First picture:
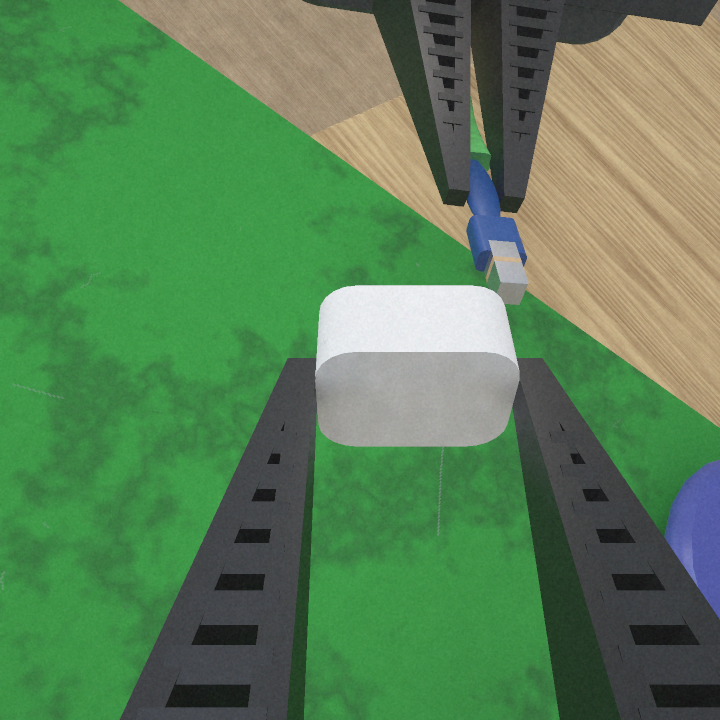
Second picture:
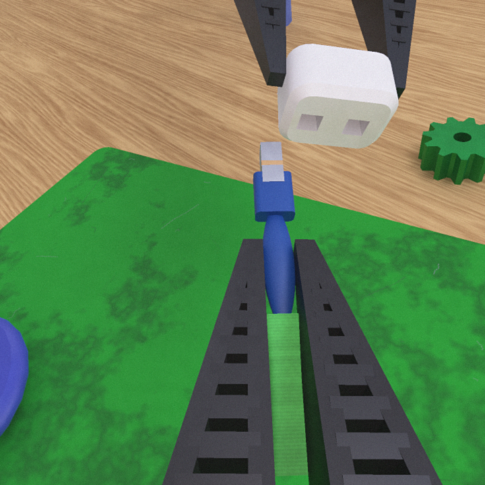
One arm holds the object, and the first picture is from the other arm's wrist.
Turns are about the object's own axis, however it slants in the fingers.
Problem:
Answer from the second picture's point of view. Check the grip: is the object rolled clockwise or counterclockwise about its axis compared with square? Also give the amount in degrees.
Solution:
1° clockwise
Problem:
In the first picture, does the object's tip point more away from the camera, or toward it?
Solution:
Toward
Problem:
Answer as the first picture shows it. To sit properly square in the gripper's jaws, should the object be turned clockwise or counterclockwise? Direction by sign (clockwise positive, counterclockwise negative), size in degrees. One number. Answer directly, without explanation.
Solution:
+1
